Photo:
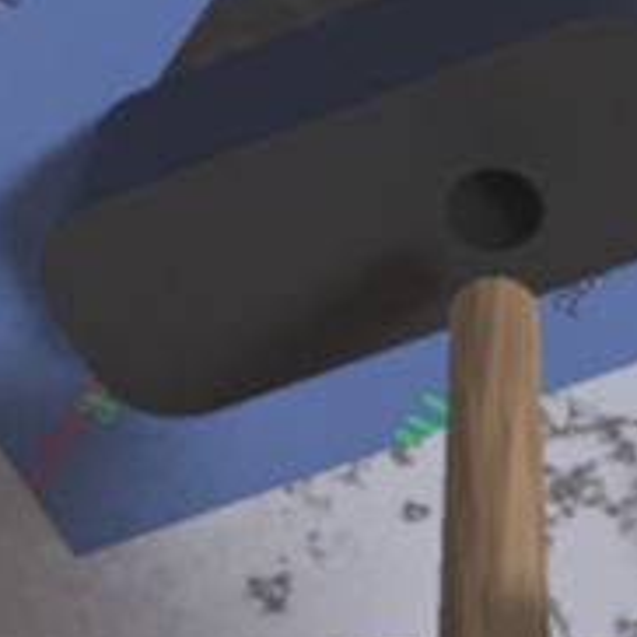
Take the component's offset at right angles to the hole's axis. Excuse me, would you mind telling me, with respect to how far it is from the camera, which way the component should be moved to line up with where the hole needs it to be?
Nearer the camera
